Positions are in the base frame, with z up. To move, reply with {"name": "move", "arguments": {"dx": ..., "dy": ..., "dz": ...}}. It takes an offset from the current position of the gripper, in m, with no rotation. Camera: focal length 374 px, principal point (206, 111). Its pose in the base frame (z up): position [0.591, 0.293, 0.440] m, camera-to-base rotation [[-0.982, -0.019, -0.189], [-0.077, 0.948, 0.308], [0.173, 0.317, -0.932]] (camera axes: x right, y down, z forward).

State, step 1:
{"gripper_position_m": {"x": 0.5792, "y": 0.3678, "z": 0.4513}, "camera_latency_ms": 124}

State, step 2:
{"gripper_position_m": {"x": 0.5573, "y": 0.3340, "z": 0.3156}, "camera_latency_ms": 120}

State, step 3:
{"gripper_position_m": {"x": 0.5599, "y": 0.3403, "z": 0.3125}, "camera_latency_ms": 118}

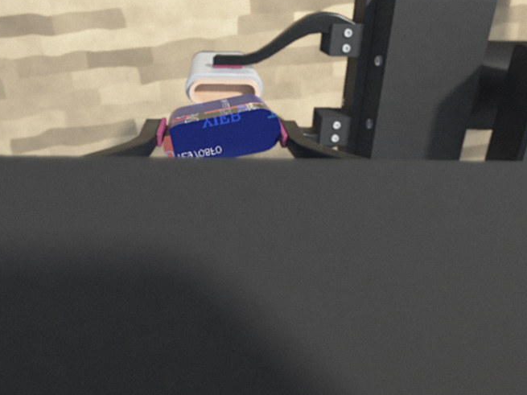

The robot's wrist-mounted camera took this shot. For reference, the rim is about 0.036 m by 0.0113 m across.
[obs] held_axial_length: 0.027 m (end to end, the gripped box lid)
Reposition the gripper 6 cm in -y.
{"name": "move", "arguments": {"dx": 0.0000, "dy": -0.0600, "dz": 0.0000}}

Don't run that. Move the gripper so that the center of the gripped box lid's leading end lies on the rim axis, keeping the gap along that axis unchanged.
{"name": "move", "arguments": {"dx": -0.0045, "dy": 0.0004, "dz": 0.0008}}
